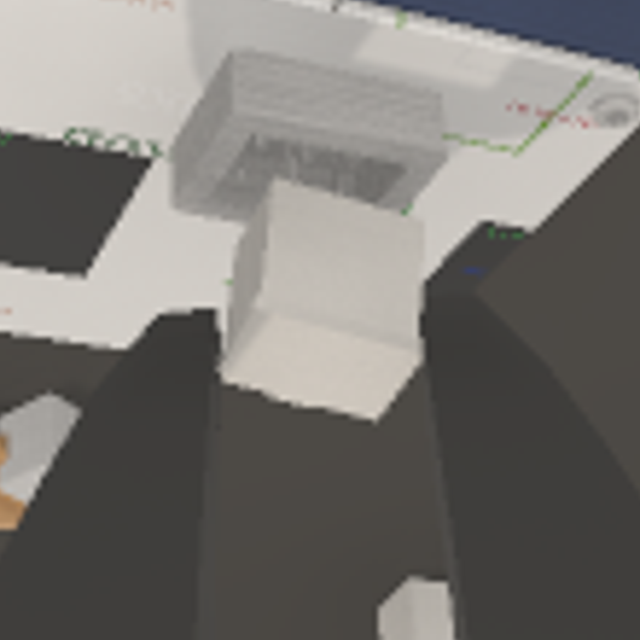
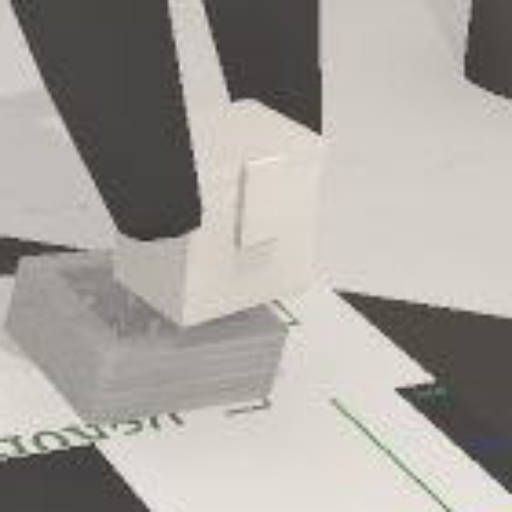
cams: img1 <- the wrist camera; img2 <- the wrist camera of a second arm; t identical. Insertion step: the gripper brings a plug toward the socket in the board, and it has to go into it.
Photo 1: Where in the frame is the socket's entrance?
[307, 183]

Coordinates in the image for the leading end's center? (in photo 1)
[328, 232]

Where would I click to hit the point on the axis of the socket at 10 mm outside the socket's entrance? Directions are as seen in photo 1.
[309, 257]

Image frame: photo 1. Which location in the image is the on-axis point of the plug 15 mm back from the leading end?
[320, 334]

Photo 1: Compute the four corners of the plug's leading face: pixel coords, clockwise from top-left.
[274, 174], [425, 218], [379, 285], [235, 245]

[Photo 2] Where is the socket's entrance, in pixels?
[154, 294]

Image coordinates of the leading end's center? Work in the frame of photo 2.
[211, 285]

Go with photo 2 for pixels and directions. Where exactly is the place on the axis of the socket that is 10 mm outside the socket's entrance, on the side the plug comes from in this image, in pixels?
[174, 221]

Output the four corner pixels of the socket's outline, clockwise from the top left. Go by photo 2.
[55, 270], [186, 256], [253, 319], [118, 337]

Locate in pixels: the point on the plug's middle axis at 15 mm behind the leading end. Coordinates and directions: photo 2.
[219, 169]

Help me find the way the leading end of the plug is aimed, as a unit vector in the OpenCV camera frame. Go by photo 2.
[-0.08, 0.97, 0.22]

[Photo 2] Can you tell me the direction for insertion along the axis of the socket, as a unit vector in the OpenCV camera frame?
[-0.25, 0.94, 0.21]

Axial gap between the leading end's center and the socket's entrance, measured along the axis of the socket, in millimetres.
3 mm

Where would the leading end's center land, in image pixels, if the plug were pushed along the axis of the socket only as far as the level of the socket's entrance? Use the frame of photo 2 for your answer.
[204, 309]

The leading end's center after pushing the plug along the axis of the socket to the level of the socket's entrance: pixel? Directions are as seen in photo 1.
[328, 207]

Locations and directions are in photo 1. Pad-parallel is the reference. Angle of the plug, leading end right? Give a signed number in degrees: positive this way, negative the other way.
+6

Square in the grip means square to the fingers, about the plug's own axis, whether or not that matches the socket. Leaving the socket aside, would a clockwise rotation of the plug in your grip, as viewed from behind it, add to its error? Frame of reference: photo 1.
Yes

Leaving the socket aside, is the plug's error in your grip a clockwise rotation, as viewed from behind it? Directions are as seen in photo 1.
Yes

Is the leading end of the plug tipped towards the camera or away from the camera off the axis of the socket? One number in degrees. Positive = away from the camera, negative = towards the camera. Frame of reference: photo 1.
+9

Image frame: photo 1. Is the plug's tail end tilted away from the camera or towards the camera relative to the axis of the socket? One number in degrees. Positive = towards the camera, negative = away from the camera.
+9

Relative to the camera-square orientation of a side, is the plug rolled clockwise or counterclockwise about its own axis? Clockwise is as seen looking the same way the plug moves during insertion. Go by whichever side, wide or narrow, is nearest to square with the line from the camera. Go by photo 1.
clockwise

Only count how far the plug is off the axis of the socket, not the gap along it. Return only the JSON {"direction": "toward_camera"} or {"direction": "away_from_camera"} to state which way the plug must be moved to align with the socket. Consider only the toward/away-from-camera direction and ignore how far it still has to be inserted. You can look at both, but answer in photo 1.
{"direction": "toward_camera"}

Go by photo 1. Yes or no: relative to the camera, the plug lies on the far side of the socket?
Yes

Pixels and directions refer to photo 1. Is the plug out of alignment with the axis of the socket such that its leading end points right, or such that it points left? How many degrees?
right, 5°

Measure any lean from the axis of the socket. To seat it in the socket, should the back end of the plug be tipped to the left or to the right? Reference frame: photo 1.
right
